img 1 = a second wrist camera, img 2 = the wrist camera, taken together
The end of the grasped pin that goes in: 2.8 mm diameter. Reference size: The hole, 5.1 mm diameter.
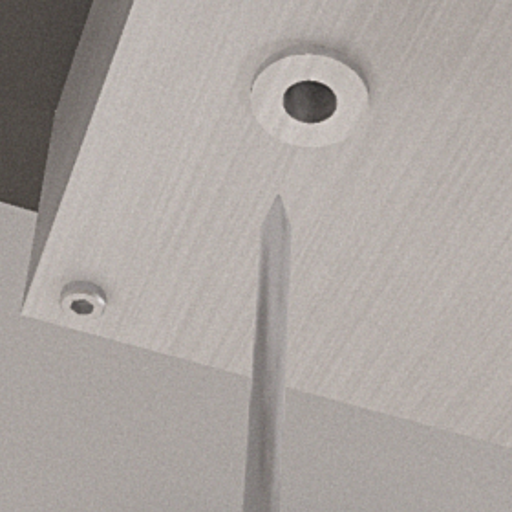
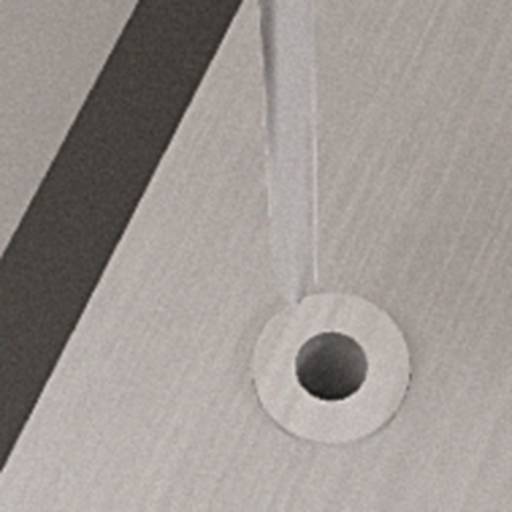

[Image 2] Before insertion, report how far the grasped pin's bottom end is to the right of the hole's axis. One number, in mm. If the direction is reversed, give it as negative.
-2

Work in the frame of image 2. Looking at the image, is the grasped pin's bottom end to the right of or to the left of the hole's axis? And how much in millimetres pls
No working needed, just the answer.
left, 2 mm

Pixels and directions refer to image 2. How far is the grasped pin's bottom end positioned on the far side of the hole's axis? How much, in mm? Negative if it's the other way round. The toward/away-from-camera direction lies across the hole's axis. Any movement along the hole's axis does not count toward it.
0

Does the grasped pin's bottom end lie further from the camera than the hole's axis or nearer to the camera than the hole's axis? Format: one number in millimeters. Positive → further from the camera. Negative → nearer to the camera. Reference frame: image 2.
0
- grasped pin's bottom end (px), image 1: [278, 195]
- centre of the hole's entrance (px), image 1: [309, 102]
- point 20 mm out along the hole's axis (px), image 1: [303, 264]
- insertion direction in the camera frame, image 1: [0.00, -0.83, 0.56]
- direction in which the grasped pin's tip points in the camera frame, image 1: [0.00, -0.83, 0.56]
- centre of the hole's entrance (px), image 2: [331, 366]
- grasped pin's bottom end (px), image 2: [294, 302]
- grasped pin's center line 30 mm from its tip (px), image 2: [289, 91]
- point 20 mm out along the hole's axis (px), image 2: [333, 252]
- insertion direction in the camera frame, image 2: [0.00, 0.46, 0.89]
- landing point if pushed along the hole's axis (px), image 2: [296, 367]
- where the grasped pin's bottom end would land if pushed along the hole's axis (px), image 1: [283, 102]
